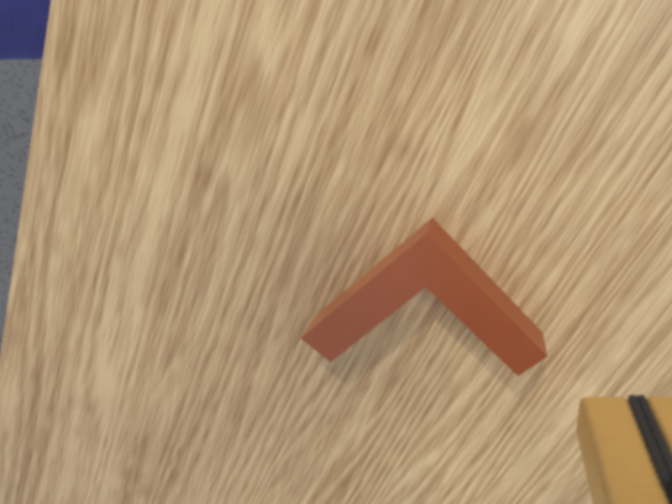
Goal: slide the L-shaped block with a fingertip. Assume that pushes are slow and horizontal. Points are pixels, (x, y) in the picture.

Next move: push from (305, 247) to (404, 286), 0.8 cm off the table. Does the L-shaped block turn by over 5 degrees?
No.
